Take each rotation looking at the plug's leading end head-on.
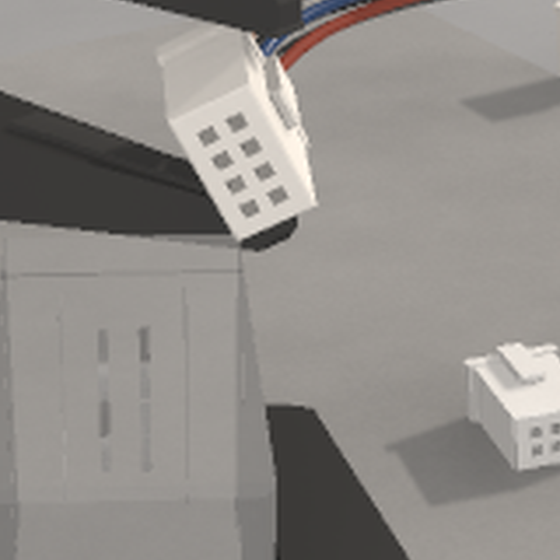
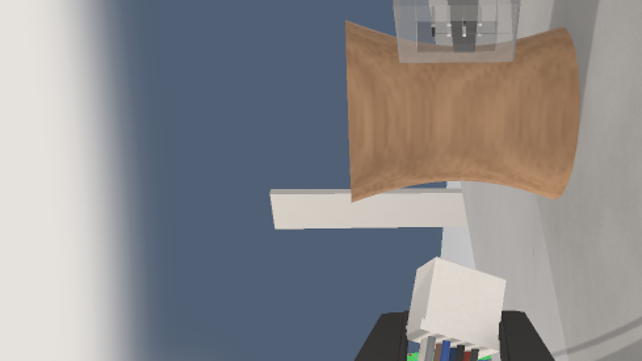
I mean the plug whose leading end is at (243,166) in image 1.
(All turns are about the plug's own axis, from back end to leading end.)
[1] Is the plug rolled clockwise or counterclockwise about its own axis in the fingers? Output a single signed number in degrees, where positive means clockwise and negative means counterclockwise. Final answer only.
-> -27
